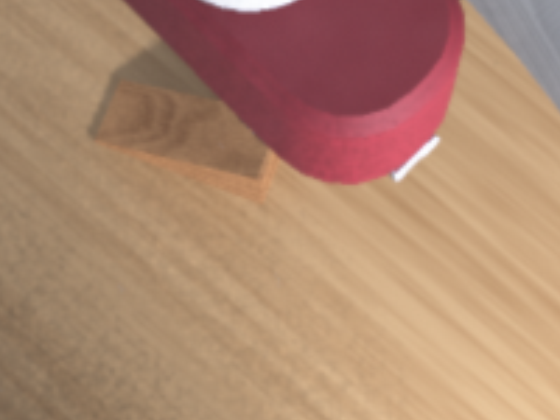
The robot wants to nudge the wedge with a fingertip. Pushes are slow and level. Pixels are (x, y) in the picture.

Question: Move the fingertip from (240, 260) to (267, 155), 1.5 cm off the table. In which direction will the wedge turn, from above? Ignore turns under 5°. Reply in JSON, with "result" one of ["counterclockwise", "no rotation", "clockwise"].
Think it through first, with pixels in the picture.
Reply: In the picture, it goes mostly up.
The center of mass is at (213, 142).
The push's line passes right of the center of mass.
Pushing up, right of the center of mass, turns it counterclockwise.
Answer: {"result": "counterclockwise"}
